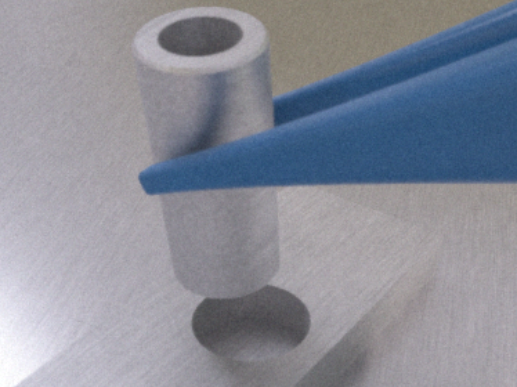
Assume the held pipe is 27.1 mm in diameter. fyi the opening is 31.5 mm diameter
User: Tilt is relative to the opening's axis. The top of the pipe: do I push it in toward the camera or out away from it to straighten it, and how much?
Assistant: Out away from the camera, 4.7 degrees
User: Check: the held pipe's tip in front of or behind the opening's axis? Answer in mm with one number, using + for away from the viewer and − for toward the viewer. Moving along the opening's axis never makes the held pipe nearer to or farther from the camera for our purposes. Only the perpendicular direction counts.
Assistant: 4.6
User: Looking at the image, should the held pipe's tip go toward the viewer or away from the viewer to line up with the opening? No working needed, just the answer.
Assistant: toward
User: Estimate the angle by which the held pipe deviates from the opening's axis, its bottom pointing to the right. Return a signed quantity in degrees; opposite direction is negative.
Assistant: 2.5
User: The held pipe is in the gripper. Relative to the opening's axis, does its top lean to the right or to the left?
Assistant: left
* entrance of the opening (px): (251, 320)
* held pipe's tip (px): (226, 261)
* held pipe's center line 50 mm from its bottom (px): (204, 74)
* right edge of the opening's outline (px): (310, 317)
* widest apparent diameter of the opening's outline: 119 px
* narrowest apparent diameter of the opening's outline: 77 px
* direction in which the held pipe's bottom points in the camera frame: [0.03, 0.65, 0.76]
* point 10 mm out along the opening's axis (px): (250, 290)
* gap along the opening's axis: 15.9 mm
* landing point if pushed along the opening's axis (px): (229, 309)
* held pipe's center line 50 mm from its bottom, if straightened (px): (215, 65)
